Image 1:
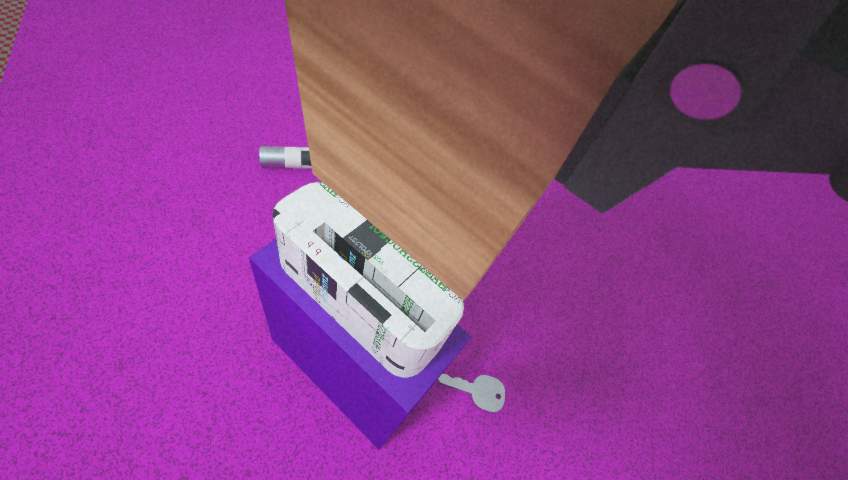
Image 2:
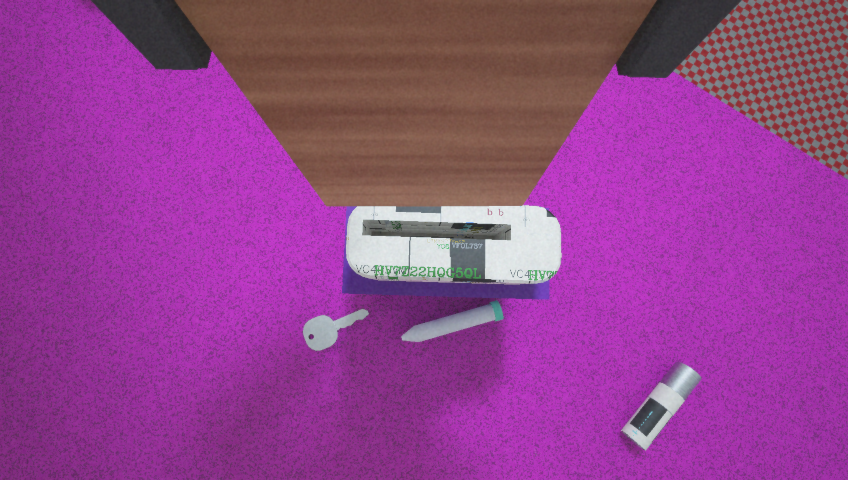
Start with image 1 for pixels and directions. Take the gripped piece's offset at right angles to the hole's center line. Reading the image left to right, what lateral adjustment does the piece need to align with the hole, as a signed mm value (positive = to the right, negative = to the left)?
-3.1 mm
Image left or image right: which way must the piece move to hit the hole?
Image left
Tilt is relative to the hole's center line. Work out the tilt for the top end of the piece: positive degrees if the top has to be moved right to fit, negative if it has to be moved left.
+2°
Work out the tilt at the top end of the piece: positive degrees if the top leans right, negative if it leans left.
-2°
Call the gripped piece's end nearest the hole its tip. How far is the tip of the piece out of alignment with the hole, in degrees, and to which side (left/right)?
2 degrees, right
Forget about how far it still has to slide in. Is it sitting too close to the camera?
Yes
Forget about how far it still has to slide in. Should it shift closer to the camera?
No
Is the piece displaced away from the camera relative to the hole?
No
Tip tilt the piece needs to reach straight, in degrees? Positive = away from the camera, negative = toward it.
-8°
